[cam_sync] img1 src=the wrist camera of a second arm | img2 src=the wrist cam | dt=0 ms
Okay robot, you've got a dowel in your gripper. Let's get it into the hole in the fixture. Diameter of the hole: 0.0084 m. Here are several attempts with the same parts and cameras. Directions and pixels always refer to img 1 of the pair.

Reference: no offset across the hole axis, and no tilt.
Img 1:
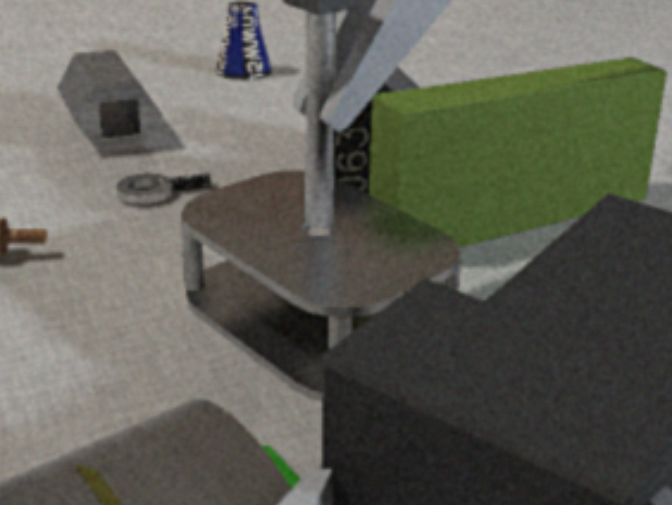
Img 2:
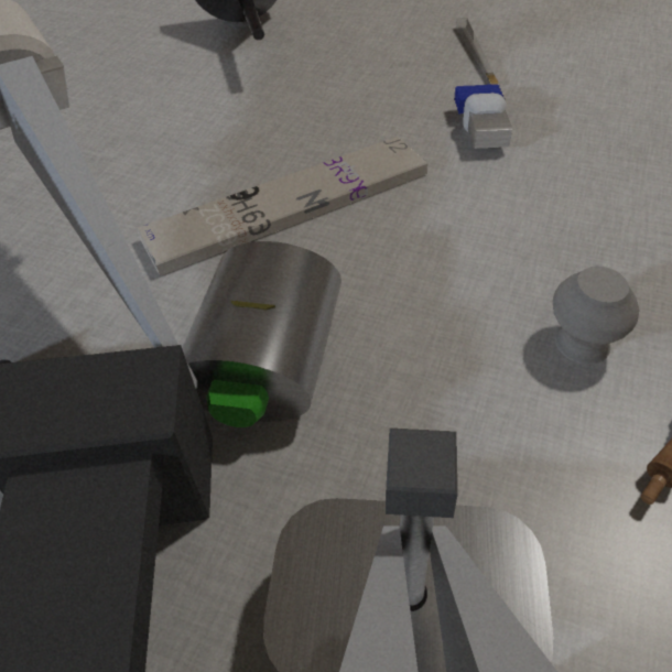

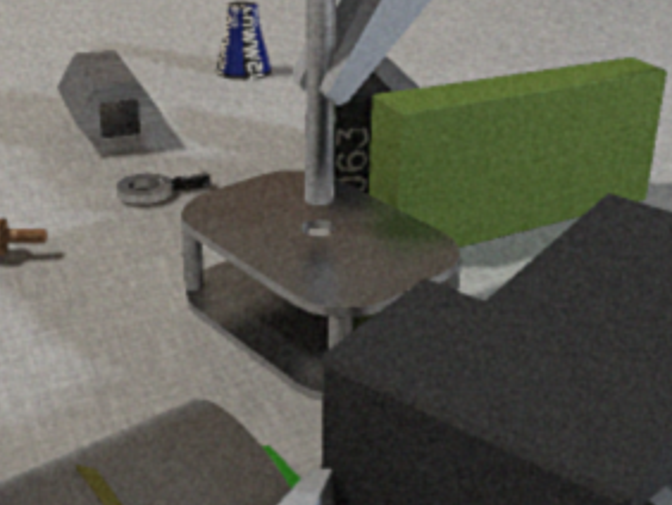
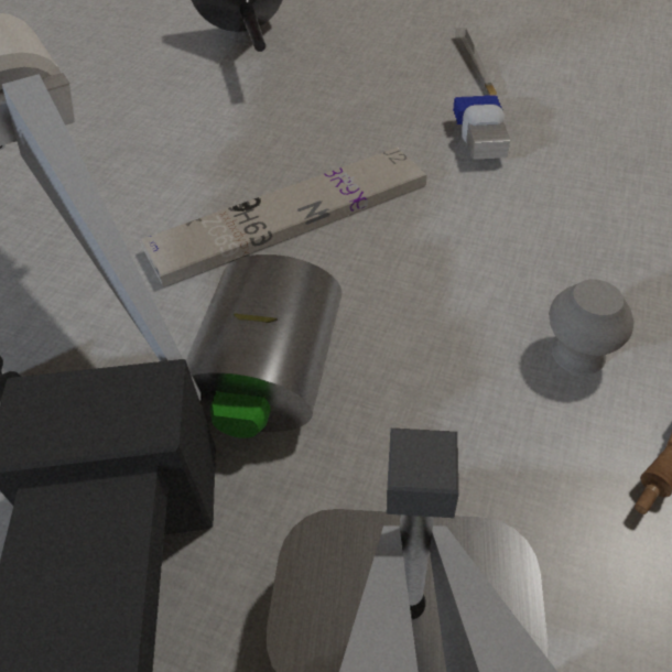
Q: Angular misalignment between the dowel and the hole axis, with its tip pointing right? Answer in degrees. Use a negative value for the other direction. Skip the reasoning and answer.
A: 0

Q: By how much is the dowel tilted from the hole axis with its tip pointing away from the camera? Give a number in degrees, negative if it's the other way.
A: 0
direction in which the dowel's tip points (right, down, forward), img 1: [-0.05, 0.92, 0.38]

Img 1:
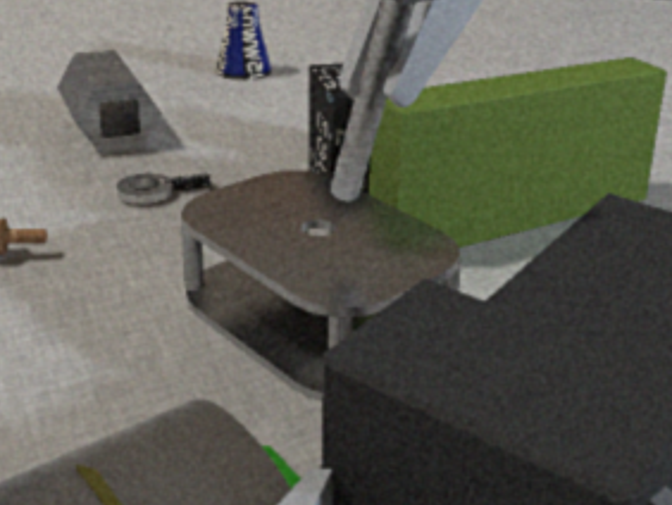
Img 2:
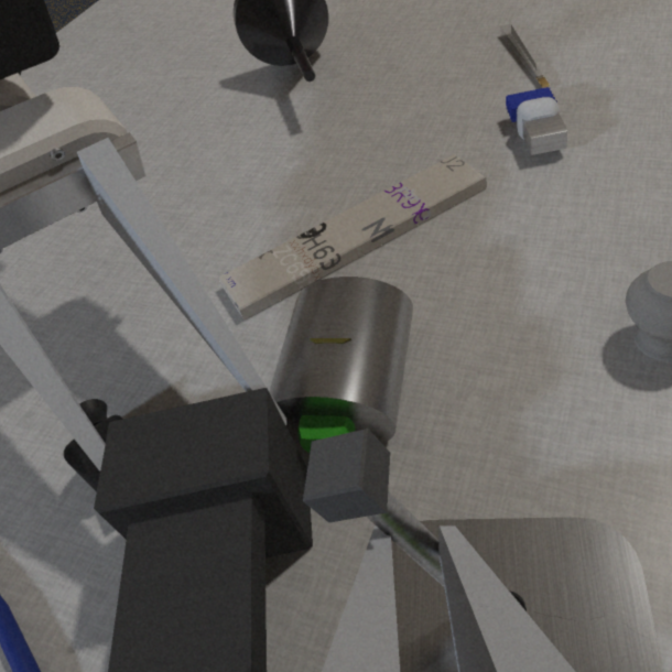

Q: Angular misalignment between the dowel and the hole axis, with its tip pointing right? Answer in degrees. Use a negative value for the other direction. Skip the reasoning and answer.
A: -11

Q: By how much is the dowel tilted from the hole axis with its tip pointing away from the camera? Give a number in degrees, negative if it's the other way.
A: 14
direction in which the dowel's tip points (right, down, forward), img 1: [-0.27, 0.79, 0.56]

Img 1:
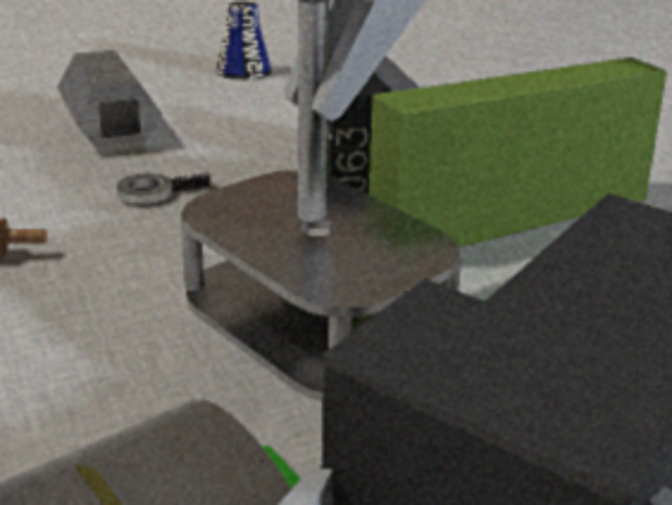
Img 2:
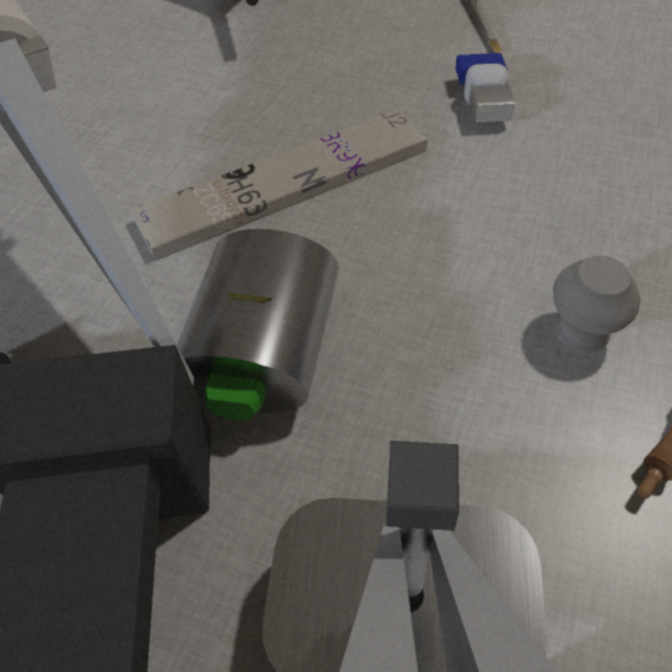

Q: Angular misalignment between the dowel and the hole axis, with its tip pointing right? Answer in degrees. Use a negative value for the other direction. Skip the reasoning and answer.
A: 0

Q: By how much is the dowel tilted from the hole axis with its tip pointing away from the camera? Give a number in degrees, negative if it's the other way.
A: 0
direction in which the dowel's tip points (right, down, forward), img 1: [-0.06, 0.92, 0.38]

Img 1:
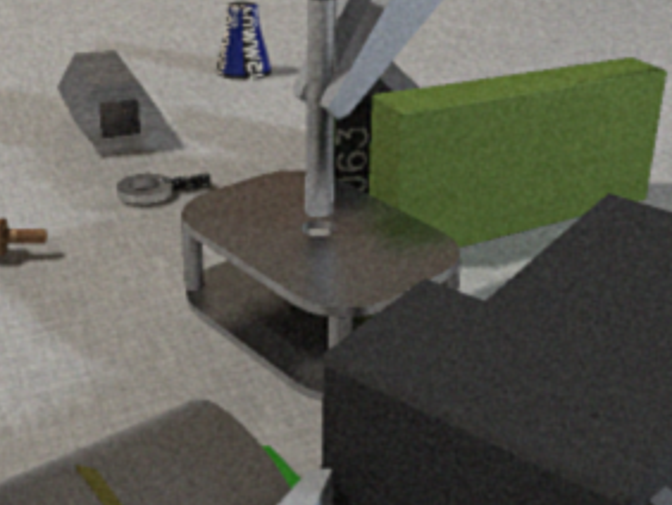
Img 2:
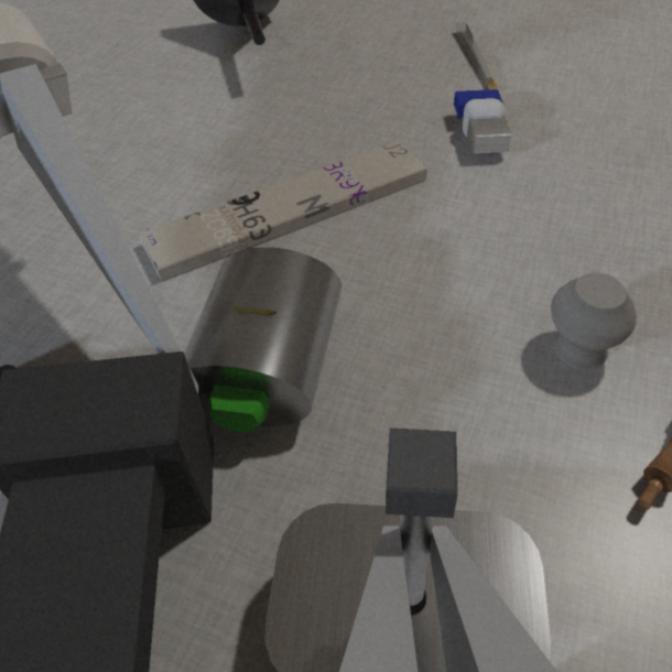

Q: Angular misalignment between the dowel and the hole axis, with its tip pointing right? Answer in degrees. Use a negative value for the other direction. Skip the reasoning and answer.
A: 0

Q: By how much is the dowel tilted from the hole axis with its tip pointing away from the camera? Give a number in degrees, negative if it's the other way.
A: 0
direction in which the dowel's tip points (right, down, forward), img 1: [-0.06, 0.92, 0.38]
